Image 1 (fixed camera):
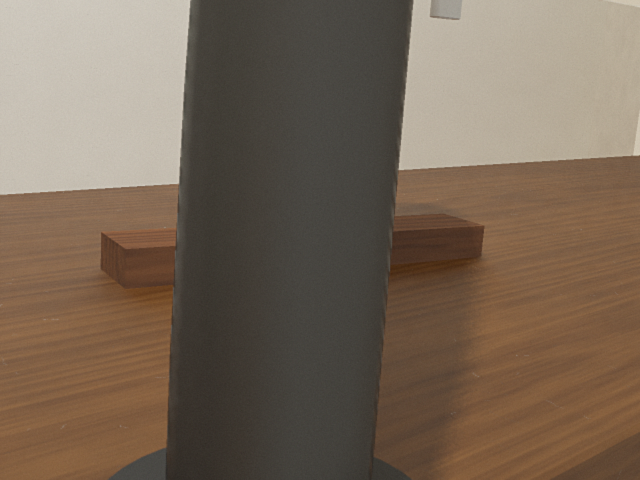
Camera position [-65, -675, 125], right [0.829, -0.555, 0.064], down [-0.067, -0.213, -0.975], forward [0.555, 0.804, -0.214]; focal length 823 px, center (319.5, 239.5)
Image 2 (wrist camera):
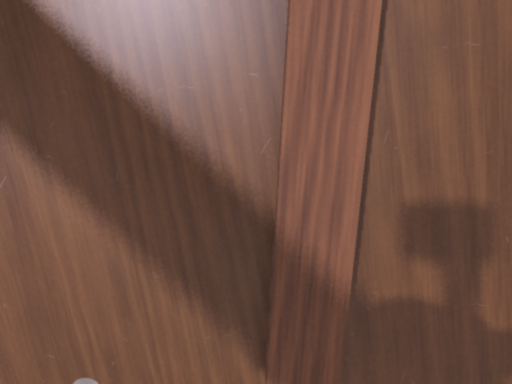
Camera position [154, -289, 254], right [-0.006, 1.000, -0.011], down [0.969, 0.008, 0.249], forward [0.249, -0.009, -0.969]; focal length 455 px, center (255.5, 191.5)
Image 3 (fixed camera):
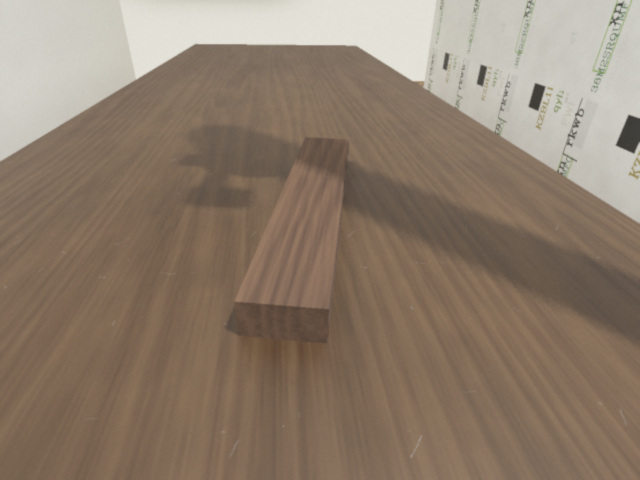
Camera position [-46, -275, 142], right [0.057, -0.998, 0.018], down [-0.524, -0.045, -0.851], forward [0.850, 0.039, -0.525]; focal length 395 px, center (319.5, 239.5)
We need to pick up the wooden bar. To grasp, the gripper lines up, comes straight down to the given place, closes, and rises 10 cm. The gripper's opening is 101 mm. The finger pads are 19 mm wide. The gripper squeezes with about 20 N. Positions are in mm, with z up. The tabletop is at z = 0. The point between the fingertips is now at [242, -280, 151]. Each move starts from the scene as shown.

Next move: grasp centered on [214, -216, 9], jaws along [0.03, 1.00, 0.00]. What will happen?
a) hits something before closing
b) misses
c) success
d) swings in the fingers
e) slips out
a

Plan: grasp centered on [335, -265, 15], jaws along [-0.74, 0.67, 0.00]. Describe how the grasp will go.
It slips out as the fingers close.

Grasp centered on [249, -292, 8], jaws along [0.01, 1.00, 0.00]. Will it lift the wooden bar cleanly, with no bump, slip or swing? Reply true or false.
false

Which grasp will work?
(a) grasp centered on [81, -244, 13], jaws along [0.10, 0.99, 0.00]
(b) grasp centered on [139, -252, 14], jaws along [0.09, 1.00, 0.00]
(b)

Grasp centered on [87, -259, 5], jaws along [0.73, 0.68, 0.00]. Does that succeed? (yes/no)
no

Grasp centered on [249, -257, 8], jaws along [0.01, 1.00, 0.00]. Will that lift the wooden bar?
Yes

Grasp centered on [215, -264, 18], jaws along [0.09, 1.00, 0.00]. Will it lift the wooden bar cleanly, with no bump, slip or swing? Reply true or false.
true

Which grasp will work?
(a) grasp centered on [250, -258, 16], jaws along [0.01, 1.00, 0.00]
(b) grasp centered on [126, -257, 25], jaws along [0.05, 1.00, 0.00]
(a)

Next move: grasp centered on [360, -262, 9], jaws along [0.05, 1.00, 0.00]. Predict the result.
The fingers miss it, and close on air.

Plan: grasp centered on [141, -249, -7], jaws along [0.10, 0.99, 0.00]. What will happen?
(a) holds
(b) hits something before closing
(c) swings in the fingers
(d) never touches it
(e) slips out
b

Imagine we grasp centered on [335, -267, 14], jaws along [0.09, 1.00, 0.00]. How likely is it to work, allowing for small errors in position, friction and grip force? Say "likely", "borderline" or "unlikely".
likely

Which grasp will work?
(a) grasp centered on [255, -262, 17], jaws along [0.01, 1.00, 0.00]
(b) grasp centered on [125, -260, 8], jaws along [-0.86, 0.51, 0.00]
(a)
